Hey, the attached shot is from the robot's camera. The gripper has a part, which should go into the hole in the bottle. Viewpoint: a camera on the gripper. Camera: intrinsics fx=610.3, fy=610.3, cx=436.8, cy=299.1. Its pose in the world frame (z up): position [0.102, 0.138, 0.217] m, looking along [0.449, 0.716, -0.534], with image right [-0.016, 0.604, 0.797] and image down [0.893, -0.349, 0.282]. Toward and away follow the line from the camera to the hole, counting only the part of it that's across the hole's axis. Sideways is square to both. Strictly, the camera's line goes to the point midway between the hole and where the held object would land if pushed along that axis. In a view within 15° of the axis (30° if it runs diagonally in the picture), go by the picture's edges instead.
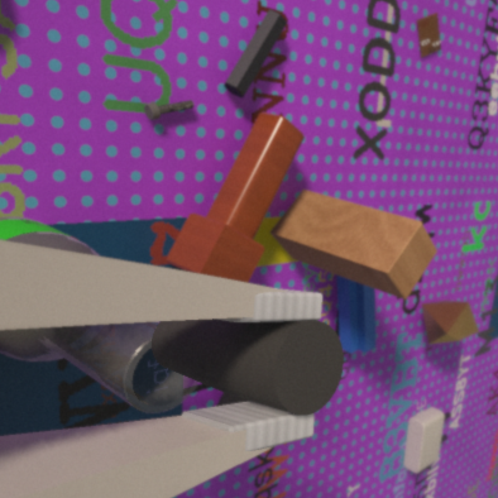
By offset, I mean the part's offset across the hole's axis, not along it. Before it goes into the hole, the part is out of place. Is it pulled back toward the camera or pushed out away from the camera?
Pulled back

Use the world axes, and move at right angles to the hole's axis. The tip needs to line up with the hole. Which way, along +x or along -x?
+x

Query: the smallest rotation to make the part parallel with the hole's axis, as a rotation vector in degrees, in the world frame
[4, 11, 0]

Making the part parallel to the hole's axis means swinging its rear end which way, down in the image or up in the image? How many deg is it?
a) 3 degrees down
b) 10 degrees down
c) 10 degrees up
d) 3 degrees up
b

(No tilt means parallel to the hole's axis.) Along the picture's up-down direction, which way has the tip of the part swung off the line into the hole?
Downward

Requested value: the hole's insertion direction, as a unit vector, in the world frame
[0.00, 0.00, -1.00]

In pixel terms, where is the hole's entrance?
(167, 372)

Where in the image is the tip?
(178, 341)

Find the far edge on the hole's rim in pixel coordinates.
(191, 386)

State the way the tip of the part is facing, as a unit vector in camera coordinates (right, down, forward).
[-0.83, -0.08, 0.55]

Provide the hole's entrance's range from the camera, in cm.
16.4 cm

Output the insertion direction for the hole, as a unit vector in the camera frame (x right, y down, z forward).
[-0.80, -0.28, 0.53]

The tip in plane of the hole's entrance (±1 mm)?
no

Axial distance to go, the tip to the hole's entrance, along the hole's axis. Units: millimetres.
11.6 mm

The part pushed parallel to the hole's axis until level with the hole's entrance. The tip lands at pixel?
(150, 325)

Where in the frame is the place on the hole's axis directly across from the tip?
(194, 390)

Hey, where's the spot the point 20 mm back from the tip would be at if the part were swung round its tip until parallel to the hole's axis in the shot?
(234, 372)
